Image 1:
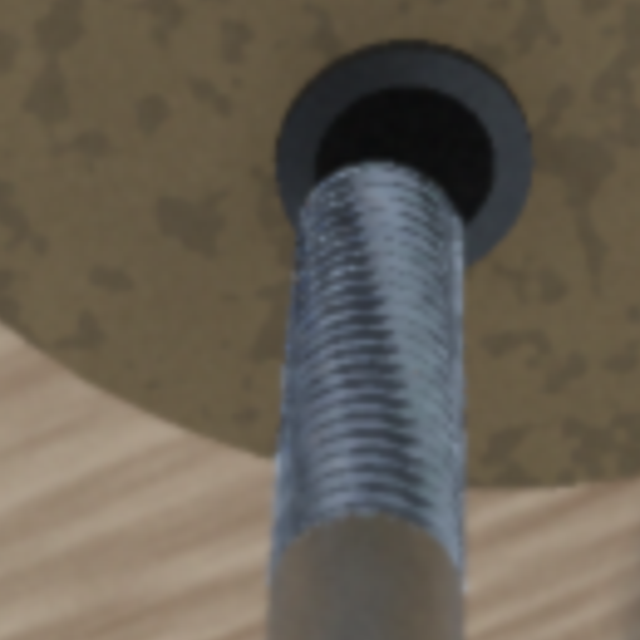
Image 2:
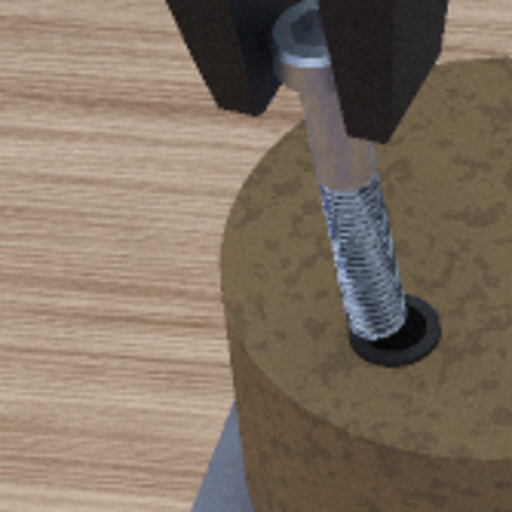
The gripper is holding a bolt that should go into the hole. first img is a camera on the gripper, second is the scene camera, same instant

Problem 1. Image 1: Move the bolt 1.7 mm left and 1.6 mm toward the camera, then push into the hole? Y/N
No. That move goes the wrong way. Tilt the bolt's tail end 4.6° right, pivoting on its tip. Move the bolt 1.7 mm right and 1.6 mm toward the camera. Then guide it straight in.
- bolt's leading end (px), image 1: [378, 233]
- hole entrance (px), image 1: [405, 168]
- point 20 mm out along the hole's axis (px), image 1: [437, 386]
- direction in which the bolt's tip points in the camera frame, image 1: [0.00, -0.30, 0.95]
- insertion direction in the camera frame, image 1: [-0.08, -0.27, 0.96]
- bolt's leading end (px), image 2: [377, 318]
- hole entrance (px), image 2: [394, 327]
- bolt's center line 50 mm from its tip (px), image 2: [321, 47]
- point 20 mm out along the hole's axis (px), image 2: [385, 224]
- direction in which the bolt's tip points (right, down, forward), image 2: [0.24, 0.67, 0.71]
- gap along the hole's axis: 2.9 mm
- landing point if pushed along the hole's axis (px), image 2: [378, 333]
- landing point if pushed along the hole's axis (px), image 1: [374, 203]

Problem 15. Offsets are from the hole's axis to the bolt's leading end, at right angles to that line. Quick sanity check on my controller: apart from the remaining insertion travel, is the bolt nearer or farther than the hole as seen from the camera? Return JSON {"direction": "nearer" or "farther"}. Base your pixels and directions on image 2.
{"direction": "nearer"}
